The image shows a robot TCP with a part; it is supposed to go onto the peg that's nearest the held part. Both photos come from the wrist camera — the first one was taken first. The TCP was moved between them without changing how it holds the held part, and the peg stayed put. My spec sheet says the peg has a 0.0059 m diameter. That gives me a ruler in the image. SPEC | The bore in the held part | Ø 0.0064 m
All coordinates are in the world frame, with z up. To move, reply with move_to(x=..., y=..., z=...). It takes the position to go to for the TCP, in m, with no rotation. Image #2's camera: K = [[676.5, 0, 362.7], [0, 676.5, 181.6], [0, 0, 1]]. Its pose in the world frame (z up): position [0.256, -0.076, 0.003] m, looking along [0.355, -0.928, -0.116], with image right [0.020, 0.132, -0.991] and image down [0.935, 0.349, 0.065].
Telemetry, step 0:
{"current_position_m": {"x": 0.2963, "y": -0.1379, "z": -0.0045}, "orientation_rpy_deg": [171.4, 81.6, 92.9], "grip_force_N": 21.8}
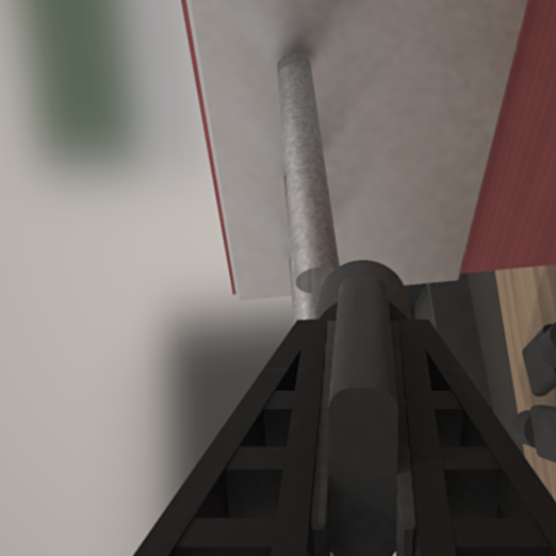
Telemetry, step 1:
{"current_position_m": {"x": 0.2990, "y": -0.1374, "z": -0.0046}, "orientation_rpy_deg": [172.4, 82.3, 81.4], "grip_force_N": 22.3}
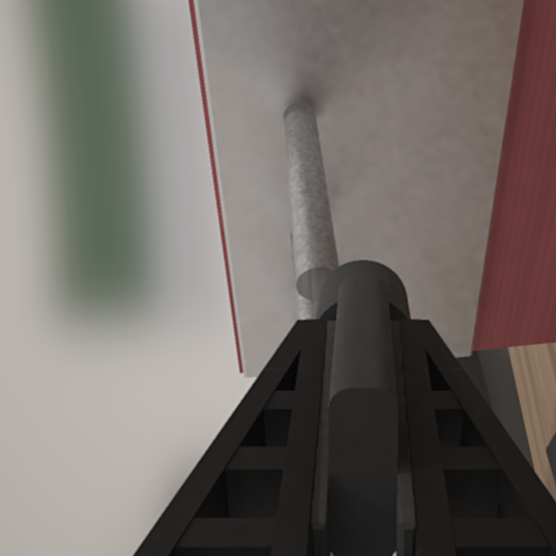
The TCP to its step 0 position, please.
move_to(x=0.2963, y=-0.1379, z=-0.0045)
